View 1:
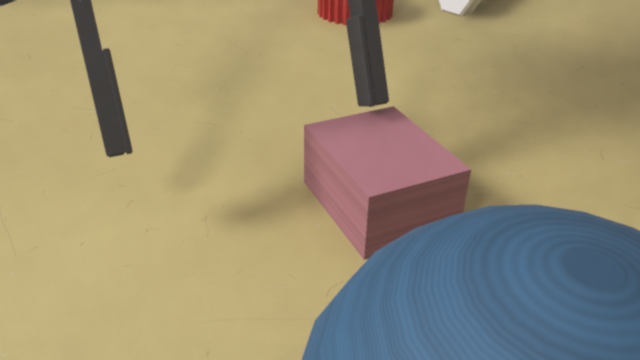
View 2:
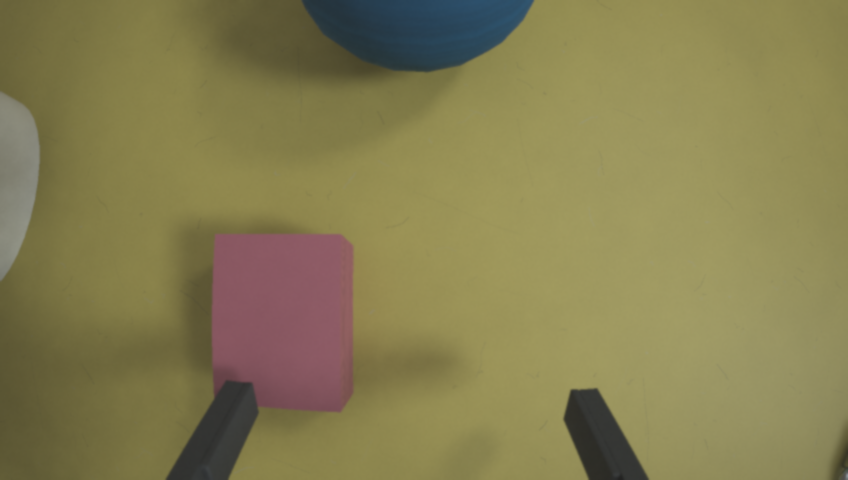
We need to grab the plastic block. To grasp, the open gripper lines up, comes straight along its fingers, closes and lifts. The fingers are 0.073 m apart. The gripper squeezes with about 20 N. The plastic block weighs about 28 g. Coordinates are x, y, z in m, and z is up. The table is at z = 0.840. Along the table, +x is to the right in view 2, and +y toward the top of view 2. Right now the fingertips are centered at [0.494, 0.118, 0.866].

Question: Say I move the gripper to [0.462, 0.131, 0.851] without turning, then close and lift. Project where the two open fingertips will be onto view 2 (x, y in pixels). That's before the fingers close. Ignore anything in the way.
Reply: [173, 332] and [427, 349]

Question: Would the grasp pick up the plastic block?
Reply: Yes.
